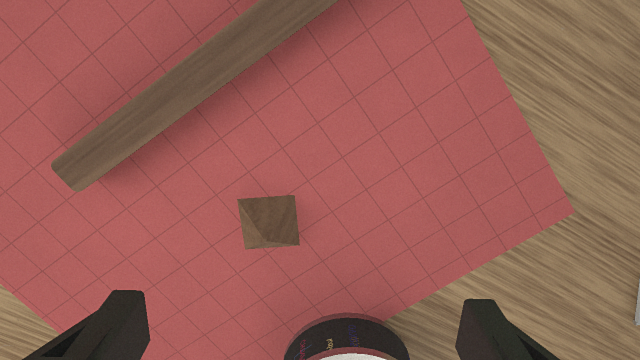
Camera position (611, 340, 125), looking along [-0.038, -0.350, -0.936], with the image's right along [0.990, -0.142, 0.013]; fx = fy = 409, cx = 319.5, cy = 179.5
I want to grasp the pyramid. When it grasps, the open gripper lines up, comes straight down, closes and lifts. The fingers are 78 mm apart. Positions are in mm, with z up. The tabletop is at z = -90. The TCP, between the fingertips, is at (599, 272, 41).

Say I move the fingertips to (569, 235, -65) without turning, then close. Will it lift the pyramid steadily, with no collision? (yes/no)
no
